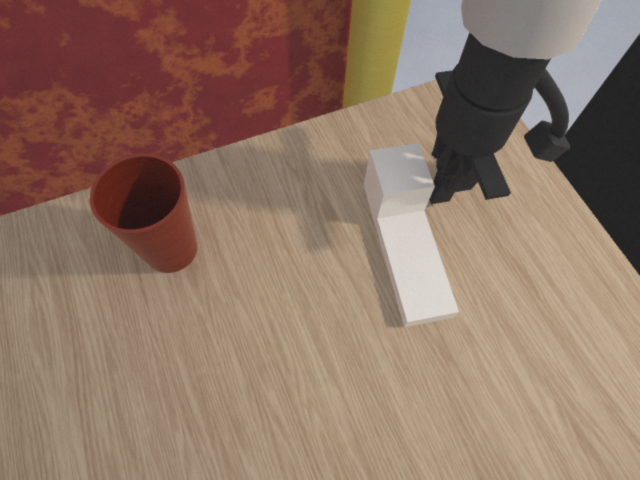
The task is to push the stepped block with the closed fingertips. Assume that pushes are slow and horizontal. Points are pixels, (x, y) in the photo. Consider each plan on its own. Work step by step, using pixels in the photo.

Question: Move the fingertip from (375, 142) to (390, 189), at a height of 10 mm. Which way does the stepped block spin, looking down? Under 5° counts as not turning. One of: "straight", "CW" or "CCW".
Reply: Center of mass: (403, 215)
The line of the push goes through the center of mass.
That leaves almost no lever to turn it.
Answer: straight

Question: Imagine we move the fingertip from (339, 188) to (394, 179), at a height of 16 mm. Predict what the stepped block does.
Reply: Center of mass: (403, 215)
Looking along the push, its line passes 47 mm left of the center of mass.
Pushing on the left turns it clockwise.
Answer: It slides, and turns clockwise by about 25° (seen from above).

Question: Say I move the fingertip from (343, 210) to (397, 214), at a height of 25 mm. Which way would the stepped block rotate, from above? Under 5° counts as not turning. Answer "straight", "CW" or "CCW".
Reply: Center of mass: (403, 215)
Looking along the push, its line passes 1 mm right of the center of mass.
That leaves almost no lever to turn it.
Answer: straight

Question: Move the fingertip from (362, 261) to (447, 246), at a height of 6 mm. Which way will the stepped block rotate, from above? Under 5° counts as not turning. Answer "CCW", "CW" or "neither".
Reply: Center of mass: (403, 215)
Looking along the push, its line passes 35 mm right of the center of mass.
Pushing on the right turns it counterclockwise.
Answer: CCW

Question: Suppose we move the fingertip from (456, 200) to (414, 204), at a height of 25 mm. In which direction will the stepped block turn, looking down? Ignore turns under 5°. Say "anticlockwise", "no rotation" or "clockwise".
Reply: Center of mass: (403, 215)
Looking along the push, its line passes 10 mm right of the center of mass.
Pushing on the right turns it counterclockwise.
Answer: anticlockwise

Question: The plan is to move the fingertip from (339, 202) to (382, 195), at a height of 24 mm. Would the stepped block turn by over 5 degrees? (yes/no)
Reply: Center of mass: (403, 215)
Looking along the push, its line passes 25 mm left of the center of mass.
Pushing on the left turns it clockwise.
Answer: yes

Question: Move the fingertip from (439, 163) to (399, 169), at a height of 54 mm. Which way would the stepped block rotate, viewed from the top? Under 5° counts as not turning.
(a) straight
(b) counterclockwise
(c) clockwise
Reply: Center of mass: (403, 215)
Looking along the push, its line passes 34 mm right of the center of mass.
Pushing on the right turns it counterclockwise.
Answer: b

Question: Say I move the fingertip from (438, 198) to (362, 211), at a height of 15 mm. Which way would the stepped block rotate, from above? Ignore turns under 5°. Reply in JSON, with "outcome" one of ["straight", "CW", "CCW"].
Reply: Center of mass: (403, 215)
Looking along the push, its line passes 17 mm right of the center of mass.
Pushing on the right turns it counterclockwise.
Answer: {"outcome": "CCW"}
